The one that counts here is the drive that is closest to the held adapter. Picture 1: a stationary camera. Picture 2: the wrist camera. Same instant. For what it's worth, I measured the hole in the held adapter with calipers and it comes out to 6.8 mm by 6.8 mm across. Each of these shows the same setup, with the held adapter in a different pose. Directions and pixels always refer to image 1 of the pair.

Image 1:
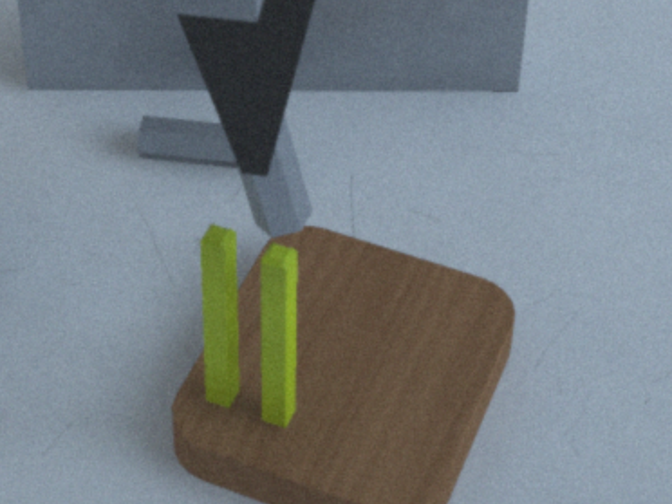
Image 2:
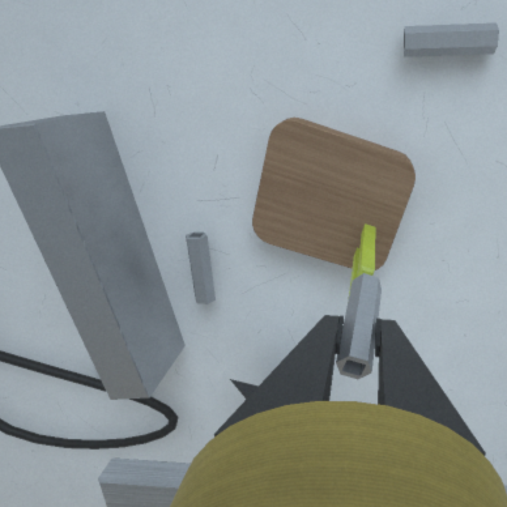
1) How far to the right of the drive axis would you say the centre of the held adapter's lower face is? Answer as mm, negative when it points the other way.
+1
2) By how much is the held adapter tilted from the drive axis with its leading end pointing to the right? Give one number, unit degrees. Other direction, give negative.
+13
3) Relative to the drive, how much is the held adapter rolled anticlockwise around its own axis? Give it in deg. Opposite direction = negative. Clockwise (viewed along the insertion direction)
-1
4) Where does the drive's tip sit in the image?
(278, 252)
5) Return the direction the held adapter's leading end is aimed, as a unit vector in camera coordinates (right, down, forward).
[0.24, 0.82, 0.52]

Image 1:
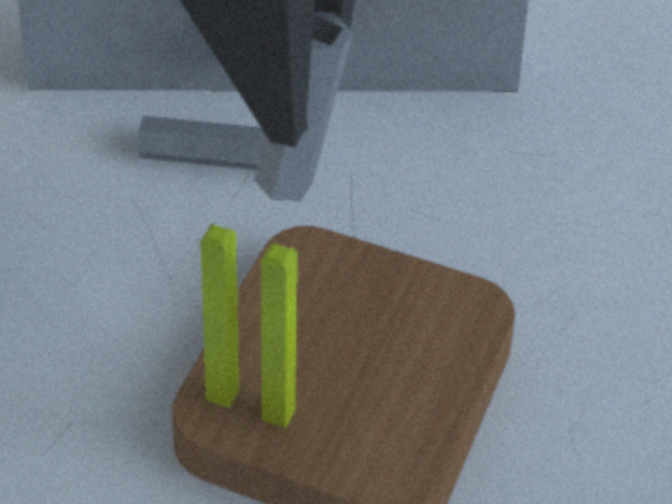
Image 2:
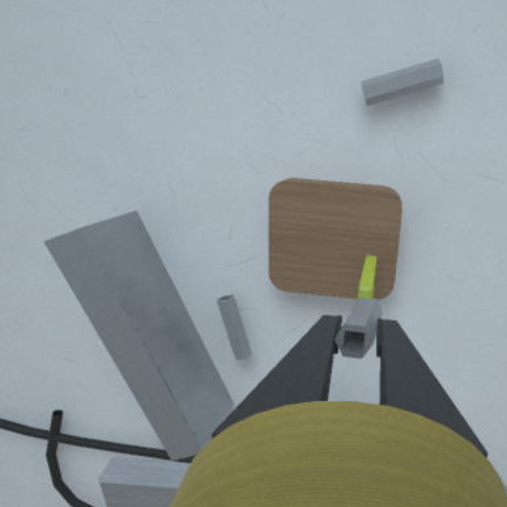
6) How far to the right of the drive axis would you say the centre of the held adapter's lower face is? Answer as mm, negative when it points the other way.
+1
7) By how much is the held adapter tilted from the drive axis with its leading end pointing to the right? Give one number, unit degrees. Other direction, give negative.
-10
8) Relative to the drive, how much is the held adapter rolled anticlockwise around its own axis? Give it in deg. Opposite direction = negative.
0
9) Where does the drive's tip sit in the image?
(278, 252)
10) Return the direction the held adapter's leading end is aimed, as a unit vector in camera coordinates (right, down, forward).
[-0.16, 0.76, 0.63]

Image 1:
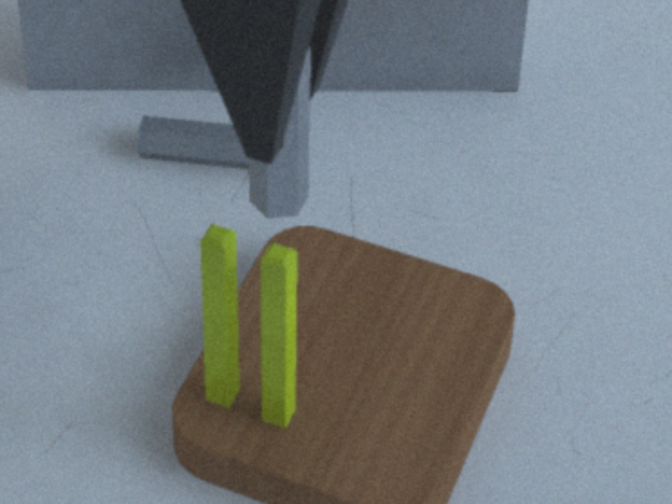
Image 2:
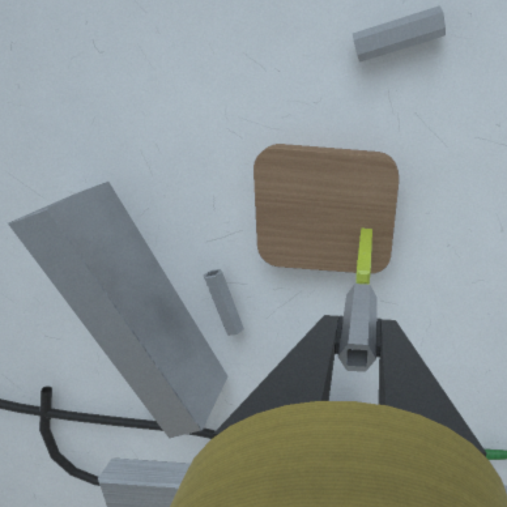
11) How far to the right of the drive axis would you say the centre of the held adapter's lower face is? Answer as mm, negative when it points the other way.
0
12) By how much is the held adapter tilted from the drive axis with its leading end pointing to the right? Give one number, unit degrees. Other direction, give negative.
0
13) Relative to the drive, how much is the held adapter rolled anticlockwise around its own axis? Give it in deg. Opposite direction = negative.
0
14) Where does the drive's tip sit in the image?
(278, 252)
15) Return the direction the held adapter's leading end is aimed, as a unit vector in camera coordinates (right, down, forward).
[0.01, 0.78, 0.62]

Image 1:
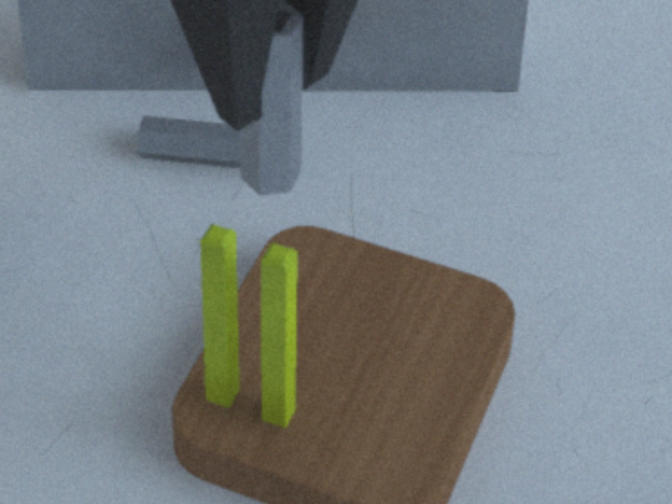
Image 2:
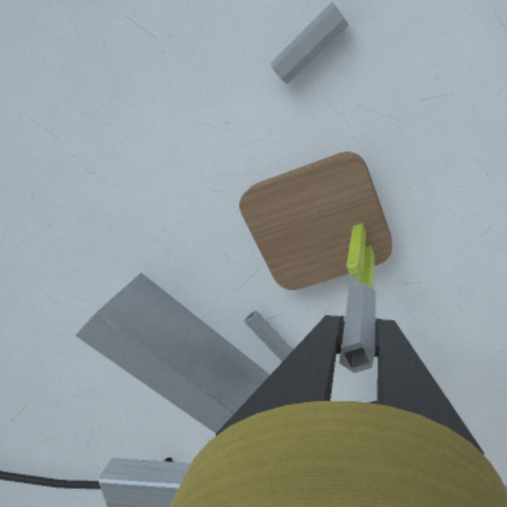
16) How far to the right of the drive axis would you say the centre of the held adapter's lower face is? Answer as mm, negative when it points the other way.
-2
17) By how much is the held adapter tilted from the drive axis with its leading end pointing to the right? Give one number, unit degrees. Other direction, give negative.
0
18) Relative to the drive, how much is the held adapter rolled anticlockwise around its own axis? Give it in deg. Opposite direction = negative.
+2
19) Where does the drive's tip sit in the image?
(278, 252)
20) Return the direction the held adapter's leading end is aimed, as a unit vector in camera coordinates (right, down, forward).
[0.01, 0.78, 0.62]

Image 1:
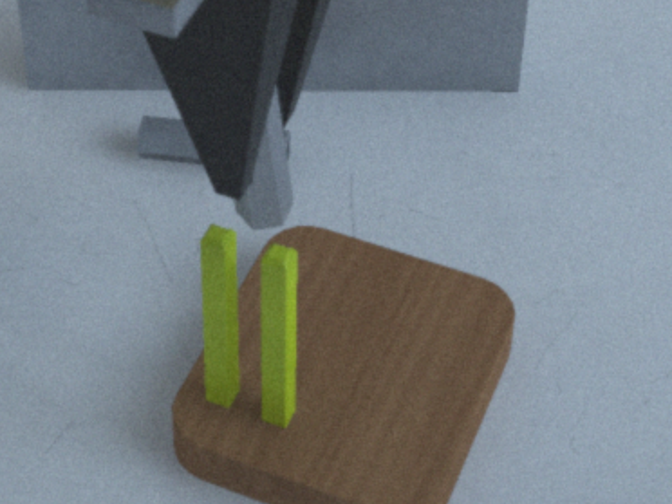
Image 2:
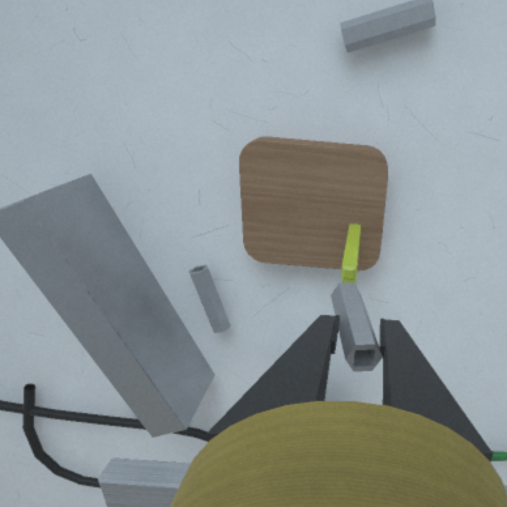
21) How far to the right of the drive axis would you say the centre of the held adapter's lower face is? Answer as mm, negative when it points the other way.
-3
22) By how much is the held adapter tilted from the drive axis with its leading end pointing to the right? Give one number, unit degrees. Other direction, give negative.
+5
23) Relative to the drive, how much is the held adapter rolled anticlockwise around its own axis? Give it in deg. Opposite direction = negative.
0
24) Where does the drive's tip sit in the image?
(278, 252)
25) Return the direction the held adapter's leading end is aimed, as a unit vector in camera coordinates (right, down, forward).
[0.11, 0.64, 0.76]
